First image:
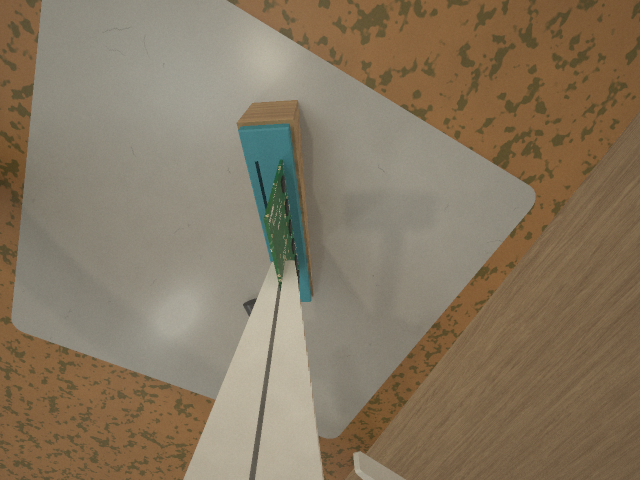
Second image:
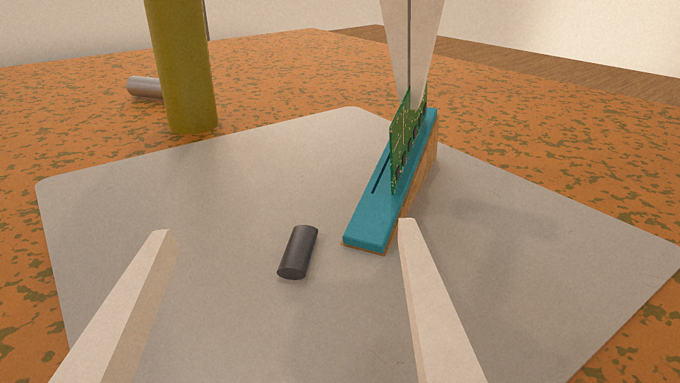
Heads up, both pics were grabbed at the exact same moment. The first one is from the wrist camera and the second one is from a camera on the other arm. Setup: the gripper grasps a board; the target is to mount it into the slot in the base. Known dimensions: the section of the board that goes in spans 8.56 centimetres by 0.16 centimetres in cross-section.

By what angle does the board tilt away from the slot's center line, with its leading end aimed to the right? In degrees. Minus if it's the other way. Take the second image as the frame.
0.0

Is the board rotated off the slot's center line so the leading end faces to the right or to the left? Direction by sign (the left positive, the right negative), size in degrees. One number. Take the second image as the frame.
0.0

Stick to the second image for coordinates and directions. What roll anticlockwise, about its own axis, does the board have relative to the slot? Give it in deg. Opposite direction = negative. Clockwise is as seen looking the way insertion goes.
0.0

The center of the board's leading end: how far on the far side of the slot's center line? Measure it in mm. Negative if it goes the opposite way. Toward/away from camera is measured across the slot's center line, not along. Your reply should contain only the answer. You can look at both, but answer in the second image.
-3.1

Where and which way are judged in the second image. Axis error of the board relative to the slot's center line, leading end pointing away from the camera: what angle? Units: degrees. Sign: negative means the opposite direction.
0.0
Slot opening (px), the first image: (270, 225)
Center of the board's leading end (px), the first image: (291, 224)
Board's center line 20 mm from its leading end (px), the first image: (288, 244)
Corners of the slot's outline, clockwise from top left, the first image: (255, 164), (258, 164), (281, 269), (279, 269)
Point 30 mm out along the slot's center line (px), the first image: (263, 257)
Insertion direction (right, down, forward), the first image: [-0.01, -0.64, 0.77]
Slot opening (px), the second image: (391, 151)
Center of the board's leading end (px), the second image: (410, 152)
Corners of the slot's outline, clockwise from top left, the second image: (405, 117), (408, 118), (374, 192), (371, 191)
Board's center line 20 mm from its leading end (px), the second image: (410, 130)
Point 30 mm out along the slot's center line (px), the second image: (390, 118)
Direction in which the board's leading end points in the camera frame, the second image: [0.11, 0.68, 0.72]
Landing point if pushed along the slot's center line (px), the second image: (410, 154)
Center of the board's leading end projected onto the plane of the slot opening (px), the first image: (291, 222)
